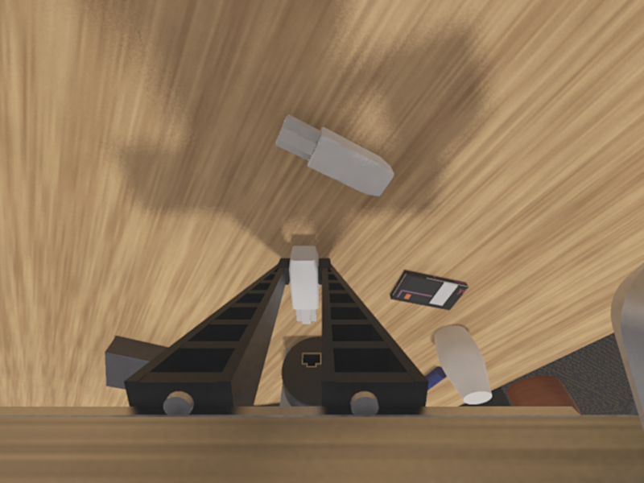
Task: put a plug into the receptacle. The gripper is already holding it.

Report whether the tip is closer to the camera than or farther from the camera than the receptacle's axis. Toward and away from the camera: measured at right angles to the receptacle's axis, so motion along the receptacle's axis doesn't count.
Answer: farther
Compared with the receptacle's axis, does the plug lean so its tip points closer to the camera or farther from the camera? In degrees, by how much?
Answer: 0.0 deg
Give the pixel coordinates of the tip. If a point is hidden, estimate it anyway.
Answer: (306, 316)
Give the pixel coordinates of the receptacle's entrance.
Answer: (311, 358)
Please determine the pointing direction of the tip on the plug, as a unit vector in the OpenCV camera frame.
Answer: [0.00, 0.80, 0.59]
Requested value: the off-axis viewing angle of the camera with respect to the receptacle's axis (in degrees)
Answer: 30.5 deg
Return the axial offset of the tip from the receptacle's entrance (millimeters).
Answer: 42.5 mm
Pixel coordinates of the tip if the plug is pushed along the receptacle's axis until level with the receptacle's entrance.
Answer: (308, 355)
